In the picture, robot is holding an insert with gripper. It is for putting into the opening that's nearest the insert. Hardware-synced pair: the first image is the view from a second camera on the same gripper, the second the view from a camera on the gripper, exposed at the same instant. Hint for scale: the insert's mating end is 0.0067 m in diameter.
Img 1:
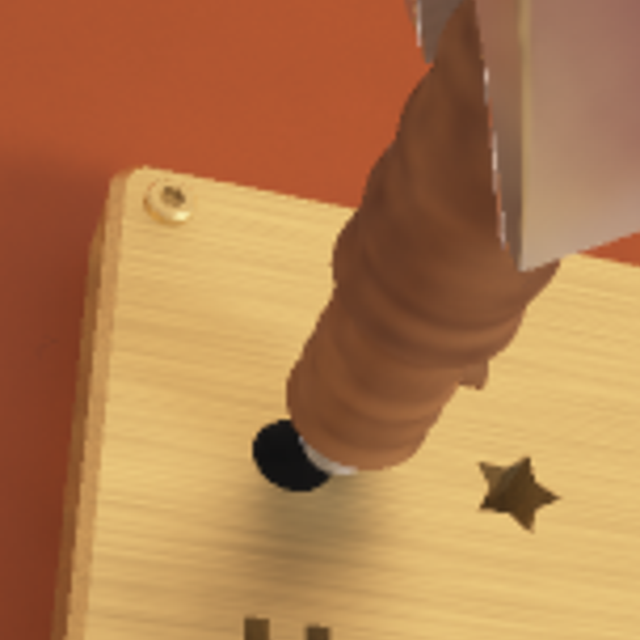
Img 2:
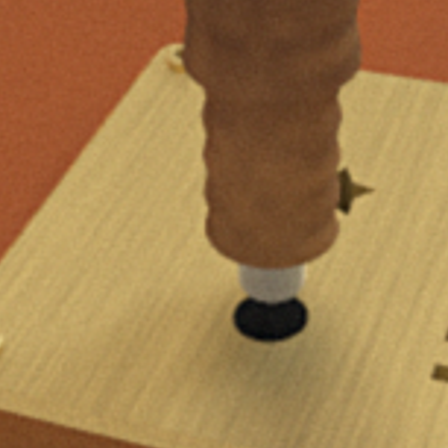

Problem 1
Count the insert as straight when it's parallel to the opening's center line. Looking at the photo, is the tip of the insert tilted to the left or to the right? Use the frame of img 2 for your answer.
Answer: To the left.
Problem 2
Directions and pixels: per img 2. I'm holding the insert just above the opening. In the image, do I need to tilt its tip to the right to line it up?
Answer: Yes
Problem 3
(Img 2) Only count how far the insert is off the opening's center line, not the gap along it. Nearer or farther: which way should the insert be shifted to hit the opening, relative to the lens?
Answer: Nearer
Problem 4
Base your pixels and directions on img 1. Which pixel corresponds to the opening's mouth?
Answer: x=293, y=455
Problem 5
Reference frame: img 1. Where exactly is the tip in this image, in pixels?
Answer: x=336, y=443
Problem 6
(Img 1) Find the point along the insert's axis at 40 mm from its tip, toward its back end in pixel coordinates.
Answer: x=484, y=186
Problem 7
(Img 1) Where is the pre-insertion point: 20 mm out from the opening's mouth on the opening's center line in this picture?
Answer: x=356, y=329
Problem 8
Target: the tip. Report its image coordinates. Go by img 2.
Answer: x=271, y=280
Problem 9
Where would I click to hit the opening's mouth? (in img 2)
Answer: x=270, y=316
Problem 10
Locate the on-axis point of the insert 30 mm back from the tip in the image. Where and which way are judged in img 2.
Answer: x=271, y=22
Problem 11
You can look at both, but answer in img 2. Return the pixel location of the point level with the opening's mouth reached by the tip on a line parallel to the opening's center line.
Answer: x=272, y=291
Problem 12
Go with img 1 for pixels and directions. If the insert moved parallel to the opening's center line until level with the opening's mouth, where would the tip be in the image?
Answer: x=331, y=452
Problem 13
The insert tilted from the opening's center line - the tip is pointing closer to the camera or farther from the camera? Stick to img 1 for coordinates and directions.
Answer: farther
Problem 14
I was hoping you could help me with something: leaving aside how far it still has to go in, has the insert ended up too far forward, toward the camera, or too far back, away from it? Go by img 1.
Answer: back
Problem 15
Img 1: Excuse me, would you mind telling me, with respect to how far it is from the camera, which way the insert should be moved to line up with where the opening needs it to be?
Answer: Nearer the camera
